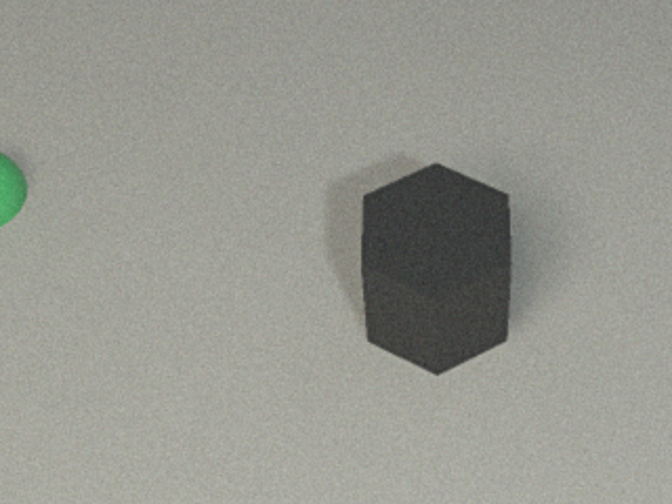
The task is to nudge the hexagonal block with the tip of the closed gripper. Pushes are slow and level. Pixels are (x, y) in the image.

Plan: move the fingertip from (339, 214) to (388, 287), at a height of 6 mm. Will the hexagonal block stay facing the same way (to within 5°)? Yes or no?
No
